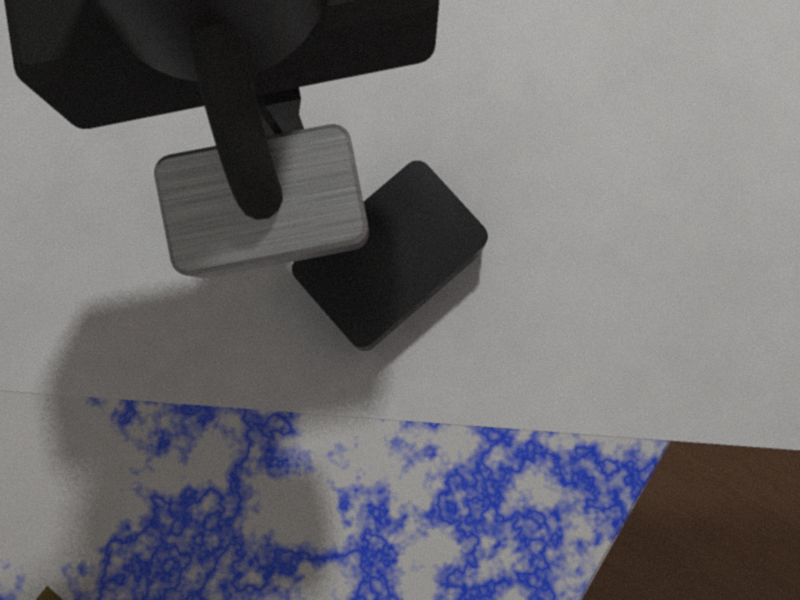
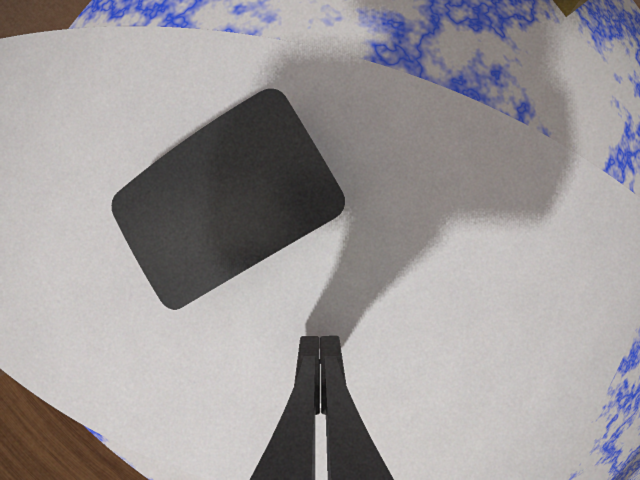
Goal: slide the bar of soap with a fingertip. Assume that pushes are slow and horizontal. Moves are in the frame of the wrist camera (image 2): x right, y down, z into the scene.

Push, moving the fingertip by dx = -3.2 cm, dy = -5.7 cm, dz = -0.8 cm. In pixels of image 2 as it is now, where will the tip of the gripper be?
(243, 222)

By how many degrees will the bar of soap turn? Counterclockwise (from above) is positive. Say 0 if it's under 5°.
0
